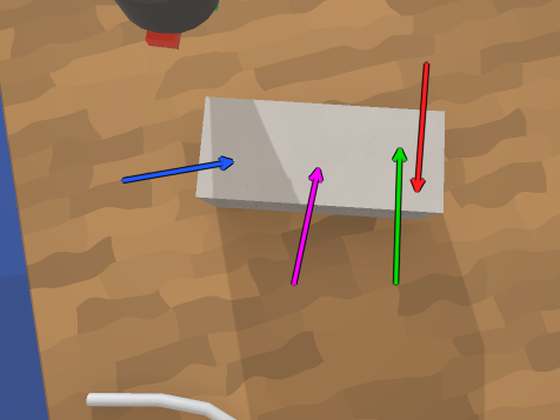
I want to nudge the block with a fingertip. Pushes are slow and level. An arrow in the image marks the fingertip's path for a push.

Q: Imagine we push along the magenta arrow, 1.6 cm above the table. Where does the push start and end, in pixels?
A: From (294, 283) to (317, 170)

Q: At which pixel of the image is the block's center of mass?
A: (320, 163)

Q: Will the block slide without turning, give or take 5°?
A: Yes
